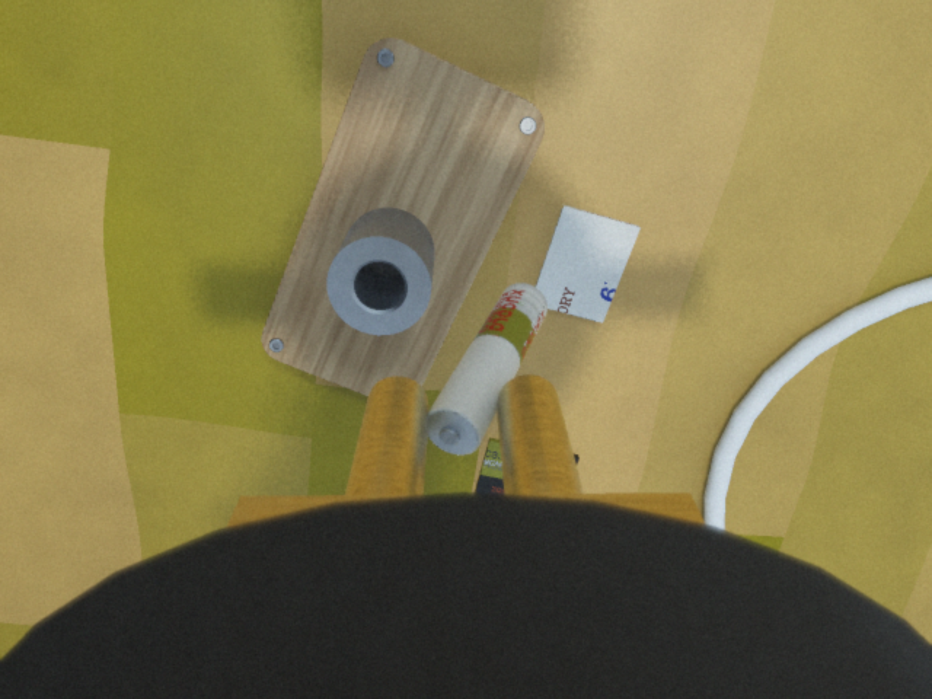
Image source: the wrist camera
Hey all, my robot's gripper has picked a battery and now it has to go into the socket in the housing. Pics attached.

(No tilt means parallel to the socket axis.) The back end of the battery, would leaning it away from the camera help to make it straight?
No
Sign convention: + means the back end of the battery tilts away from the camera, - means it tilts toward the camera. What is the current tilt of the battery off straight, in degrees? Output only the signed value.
+13
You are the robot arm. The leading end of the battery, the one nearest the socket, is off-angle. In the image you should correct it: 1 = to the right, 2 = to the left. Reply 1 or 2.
2
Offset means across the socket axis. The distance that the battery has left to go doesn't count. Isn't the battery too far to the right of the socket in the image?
Yes
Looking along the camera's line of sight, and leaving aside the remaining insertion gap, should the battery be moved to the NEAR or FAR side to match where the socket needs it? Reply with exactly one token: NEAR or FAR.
FAR
